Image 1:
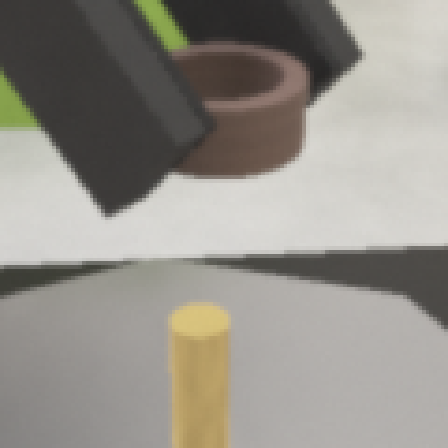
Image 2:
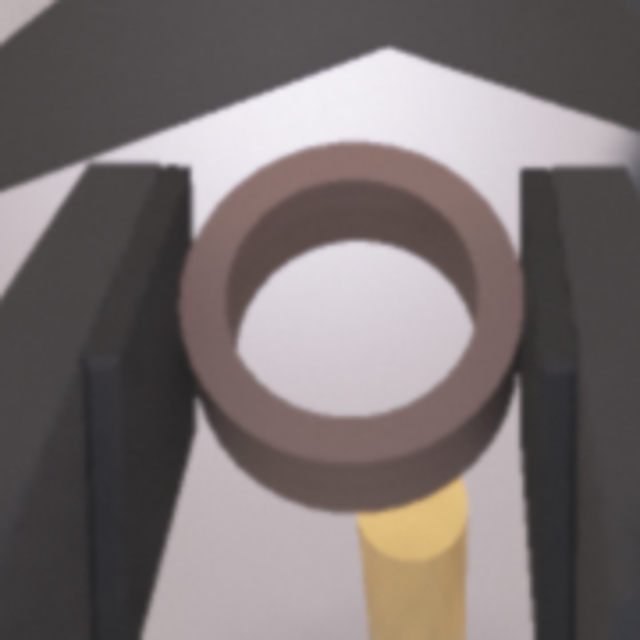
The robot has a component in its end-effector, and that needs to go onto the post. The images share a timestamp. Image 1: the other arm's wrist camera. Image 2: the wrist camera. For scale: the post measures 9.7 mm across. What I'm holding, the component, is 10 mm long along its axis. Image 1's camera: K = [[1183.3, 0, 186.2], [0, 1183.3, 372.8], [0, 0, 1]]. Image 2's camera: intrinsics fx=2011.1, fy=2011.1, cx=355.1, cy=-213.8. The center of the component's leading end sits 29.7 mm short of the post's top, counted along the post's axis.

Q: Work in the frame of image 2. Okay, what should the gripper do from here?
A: Shift the component 0.0036 m right. Then guide it straight on.
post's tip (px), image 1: [199, 320]
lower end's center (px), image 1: [220, 142]
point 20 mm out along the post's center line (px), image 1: [199, 208]
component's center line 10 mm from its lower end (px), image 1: [220, 77]
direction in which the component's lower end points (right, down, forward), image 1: [0.01, 0.81, 0.59]
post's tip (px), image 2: [411, 503]
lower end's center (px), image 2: [356, 352]
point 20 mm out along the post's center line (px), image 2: [407, 415]
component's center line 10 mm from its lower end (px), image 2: [351, 295]
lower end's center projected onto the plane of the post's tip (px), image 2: [369, 491]
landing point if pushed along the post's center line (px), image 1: [219, 312]

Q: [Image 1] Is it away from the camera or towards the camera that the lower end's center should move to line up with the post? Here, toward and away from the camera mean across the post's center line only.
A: towards

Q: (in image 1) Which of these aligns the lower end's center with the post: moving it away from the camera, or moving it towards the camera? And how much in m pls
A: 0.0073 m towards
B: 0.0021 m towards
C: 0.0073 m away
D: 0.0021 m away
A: B
